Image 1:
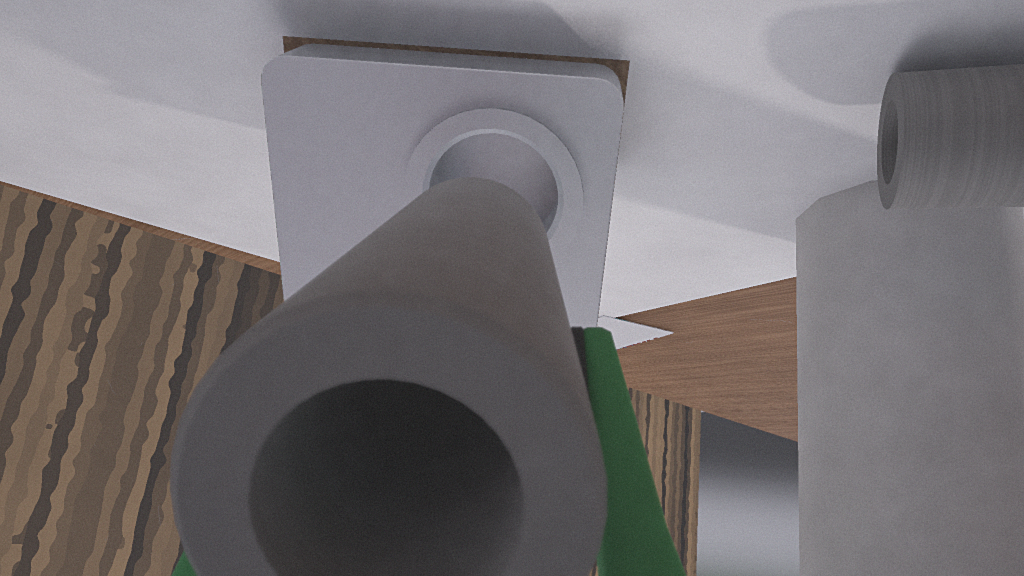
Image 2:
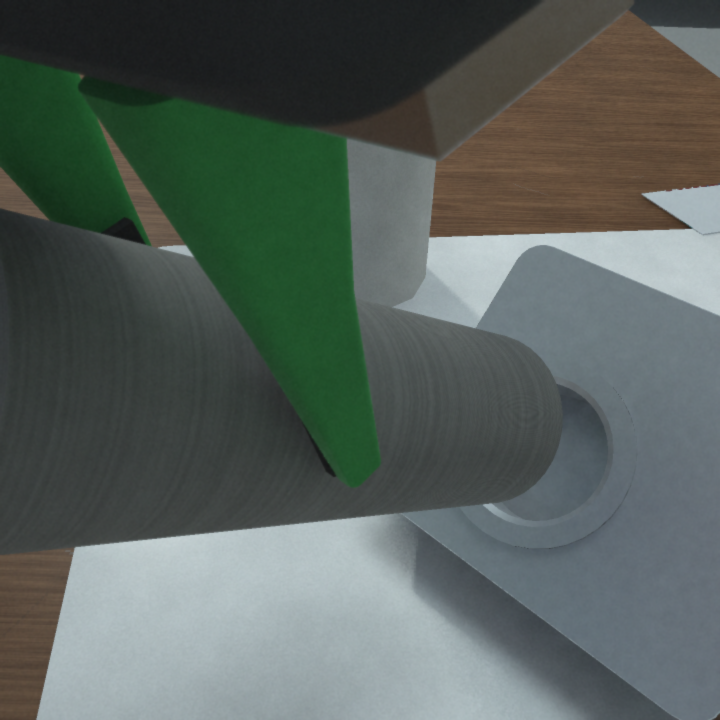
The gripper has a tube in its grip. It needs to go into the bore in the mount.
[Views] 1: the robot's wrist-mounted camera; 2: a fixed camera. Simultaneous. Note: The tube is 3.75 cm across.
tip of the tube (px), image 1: (471, 256)
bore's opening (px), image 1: (492, 199)
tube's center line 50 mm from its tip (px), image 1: (453, 310)
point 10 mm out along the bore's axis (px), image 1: (487, 211)
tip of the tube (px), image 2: (482, 417)
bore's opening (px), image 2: (533, 448)
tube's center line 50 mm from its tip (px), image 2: (333, 406)
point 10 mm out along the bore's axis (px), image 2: (522, 441)
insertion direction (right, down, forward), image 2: [0.47, 0.27, 0.84]
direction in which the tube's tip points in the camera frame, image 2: [0.64, 0.10, 0.77]
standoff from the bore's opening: 40.6 mm
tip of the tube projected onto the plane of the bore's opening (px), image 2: (533, 449)
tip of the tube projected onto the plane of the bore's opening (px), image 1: (492, 199)
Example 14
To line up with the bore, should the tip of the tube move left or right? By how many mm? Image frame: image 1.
right, 0.1 mm
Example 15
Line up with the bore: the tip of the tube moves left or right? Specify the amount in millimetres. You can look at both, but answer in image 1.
right, 0.1 mm
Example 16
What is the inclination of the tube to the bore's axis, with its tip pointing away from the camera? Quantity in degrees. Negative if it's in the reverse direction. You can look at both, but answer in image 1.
14
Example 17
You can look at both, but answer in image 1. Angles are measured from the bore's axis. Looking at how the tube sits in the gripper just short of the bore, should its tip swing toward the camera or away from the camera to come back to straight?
Its tip should swing 14° toward the camera.
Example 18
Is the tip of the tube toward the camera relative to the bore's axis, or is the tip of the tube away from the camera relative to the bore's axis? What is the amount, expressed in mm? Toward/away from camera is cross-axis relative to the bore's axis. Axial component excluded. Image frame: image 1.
toward, 0.1 mm
